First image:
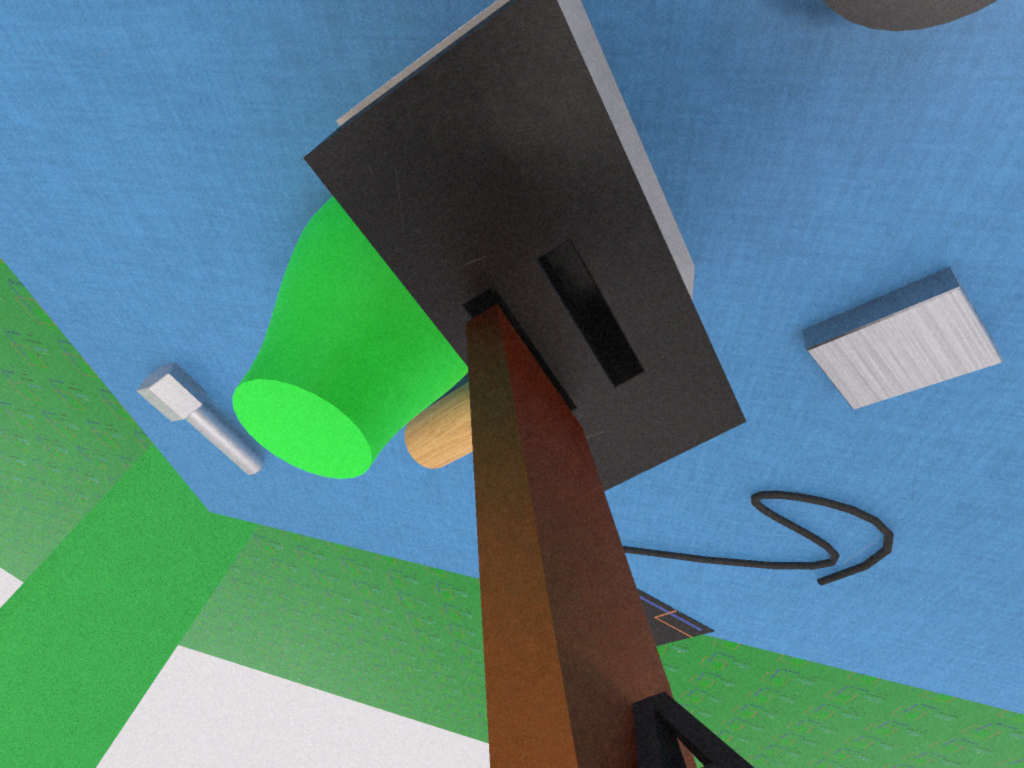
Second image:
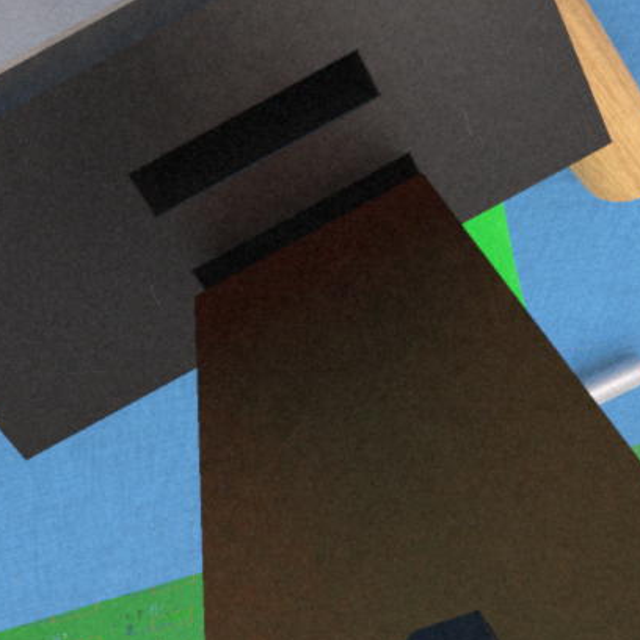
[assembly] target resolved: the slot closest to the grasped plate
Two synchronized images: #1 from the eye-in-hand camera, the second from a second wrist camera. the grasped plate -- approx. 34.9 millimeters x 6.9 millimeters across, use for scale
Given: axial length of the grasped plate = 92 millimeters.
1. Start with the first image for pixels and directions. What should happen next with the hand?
It's lined up and straight, so guide it straight in.
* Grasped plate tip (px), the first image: (528, 378)
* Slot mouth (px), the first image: (523, 360)
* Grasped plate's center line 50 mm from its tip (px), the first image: (577, 595)
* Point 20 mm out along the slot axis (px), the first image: (536, 416)
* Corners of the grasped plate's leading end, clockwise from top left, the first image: (465, 322), (496, 303), (582, 427), (554, 442)
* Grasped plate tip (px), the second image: (319, 253)
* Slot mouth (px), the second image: (312, 232)
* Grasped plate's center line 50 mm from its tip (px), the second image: (413, 524)
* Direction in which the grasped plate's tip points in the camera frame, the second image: [-0.16, -0.32, 0.93]
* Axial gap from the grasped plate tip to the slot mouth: 7 mm
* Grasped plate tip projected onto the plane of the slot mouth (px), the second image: (312, 231)
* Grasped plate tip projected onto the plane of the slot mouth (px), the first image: (524, 360)
